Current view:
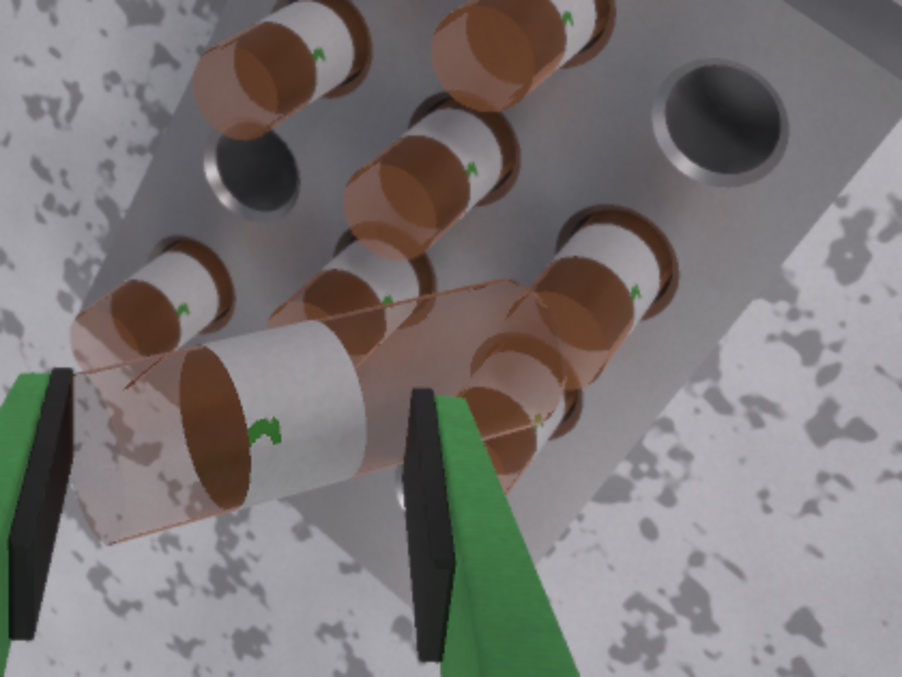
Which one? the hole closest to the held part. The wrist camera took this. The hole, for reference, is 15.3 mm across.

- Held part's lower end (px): (524, 349)
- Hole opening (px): (719, 123)
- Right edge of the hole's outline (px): (778, 135)
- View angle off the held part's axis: 56°
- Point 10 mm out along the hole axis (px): (697, 150)
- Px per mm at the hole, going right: 7.8
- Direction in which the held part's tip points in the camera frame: [0.88, -0.10, 0.47]
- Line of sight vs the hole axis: 26°
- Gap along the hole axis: 67.9 mm
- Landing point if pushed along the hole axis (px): (720, 109)
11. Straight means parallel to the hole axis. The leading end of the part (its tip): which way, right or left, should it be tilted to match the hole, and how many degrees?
Left, 31°
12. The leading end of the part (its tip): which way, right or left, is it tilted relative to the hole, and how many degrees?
Right, 31°
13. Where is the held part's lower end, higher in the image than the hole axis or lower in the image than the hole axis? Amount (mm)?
Higher, 1.9 mm
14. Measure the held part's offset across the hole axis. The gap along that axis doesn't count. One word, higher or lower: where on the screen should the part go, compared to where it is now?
lower
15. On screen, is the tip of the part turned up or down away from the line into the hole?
down
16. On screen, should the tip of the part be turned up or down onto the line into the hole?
up
